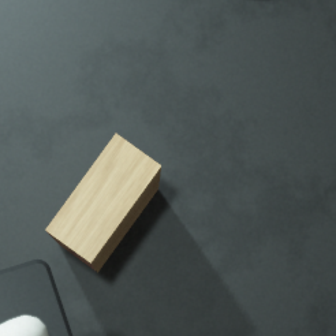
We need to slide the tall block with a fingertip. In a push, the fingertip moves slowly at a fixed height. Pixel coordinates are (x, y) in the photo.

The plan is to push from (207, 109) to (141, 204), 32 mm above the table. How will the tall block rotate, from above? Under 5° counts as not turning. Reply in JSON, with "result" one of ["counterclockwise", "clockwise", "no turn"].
{"result": "clockwise"}
